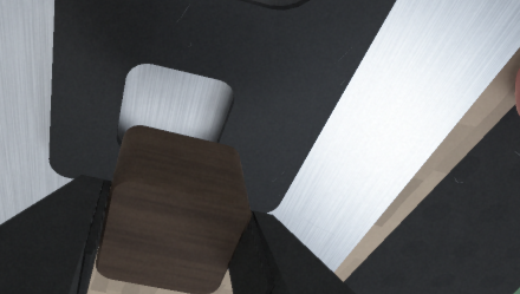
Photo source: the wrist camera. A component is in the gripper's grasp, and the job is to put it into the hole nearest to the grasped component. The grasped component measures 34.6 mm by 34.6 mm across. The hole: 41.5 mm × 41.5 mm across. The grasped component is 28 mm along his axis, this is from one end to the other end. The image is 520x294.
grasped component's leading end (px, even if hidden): (172, 183)
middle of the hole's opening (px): (173, 119)
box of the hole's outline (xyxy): [113, 58, 240, 169]
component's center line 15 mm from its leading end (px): (170, 213)
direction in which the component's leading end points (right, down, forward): [0.01, -0.58, 0.81]
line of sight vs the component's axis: 34°
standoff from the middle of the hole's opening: 44 mm
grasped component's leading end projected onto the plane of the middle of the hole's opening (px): (175, 107)
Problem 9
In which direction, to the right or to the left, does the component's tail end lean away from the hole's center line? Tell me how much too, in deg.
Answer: 0°
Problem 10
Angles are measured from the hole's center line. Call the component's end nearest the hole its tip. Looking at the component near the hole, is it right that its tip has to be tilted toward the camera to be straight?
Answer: Yes
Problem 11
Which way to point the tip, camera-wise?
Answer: Toward the camera.
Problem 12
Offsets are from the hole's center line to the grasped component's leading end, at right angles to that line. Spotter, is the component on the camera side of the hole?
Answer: Yes
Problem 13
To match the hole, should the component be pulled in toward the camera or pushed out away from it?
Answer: Pushed out
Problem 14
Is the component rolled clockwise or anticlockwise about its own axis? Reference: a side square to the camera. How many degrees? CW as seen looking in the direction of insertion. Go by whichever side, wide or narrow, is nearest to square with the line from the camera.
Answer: clockwise, 12°
